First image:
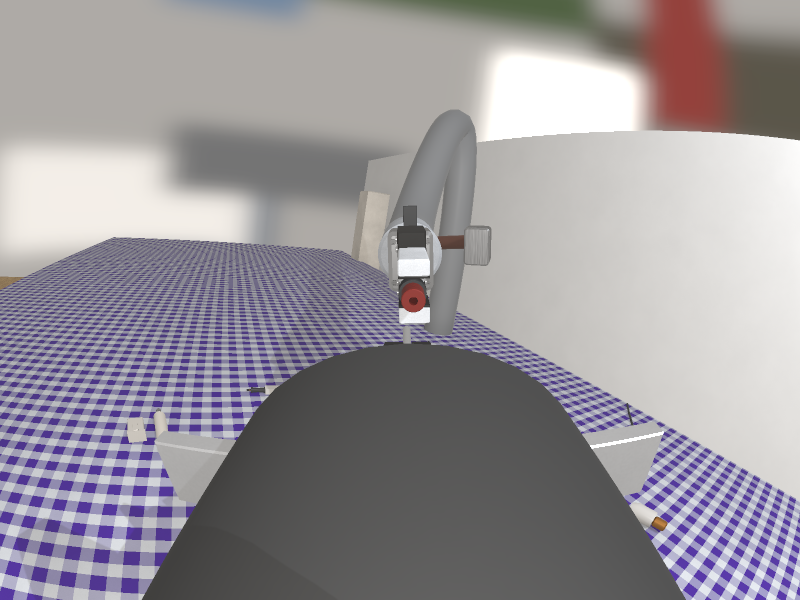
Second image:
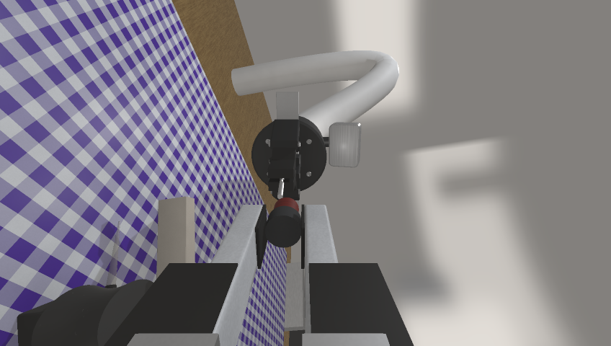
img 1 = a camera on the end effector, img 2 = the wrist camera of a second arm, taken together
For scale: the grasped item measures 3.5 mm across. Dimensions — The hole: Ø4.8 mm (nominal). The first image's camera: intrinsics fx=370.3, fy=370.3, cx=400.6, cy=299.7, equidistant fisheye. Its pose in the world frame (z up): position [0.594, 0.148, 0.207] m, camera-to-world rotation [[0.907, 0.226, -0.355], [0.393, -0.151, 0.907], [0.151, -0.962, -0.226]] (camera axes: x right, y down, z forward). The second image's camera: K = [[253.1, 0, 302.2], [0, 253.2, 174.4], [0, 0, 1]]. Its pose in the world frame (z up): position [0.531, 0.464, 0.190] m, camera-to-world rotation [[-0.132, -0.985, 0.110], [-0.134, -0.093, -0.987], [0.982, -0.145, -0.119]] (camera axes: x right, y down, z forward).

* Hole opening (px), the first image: (413, 301)
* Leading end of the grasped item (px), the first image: (406, 329)
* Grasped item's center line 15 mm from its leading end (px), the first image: (407, 342)
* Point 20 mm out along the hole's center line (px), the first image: (414, 313)
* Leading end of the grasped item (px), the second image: (280, 196)
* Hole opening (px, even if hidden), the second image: (286, 208)
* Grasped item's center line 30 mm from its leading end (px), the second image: (282, 181)
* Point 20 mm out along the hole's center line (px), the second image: (288, 194)
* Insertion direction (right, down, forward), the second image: [0.00, 0.30, -0.95]
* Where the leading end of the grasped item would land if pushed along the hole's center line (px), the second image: (275, 215)
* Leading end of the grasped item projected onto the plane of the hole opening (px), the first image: (406, 311)
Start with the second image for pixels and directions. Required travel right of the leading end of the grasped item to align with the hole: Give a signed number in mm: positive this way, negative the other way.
+5
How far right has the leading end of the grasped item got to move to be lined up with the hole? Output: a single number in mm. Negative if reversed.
+5
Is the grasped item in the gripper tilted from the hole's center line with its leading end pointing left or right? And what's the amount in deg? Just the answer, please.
Right, 2.1°
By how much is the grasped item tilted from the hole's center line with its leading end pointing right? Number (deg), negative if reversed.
+2.1
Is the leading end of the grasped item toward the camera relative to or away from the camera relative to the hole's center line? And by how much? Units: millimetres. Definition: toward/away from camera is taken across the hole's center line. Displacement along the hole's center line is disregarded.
Away, 5 mm
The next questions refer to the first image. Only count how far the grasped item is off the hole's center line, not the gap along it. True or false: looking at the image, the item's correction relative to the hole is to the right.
True
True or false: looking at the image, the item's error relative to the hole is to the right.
False
